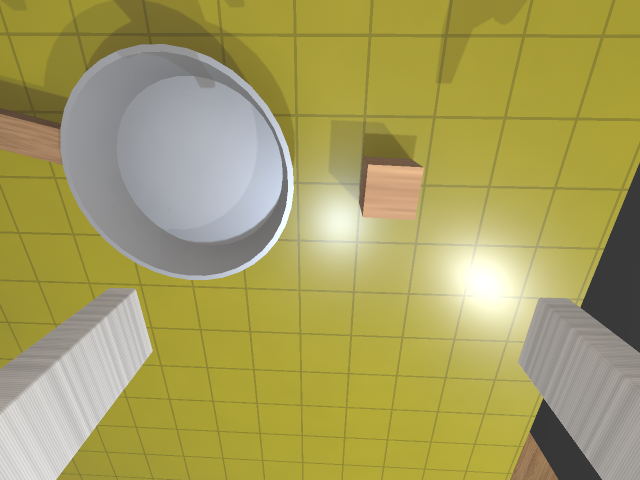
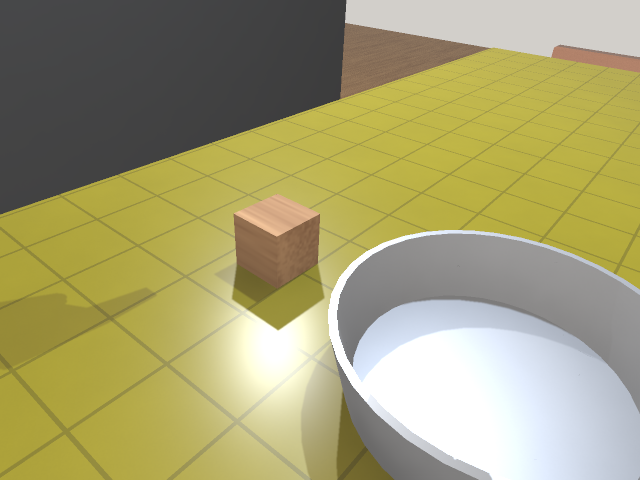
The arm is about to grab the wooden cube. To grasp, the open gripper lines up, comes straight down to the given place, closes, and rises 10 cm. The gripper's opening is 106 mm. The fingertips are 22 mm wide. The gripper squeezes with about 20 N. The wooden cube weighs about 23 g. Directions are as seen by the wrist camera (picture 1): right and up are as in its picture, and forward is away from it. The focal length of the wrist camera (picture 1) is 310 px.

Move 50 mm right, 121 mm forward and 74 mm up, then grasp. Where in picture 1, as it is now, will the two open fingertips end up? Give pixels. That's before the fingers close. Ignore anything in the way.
(319, 164) and (479, 165)

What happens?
It's held firmly, and lifts cleanly.

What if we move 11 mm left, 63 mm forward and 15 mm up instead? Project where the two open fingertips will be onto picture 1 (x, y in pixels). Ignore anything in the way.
(195, 256) and (414, 260)

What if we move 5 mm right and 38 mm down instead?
(163, 455) and (547, 473)
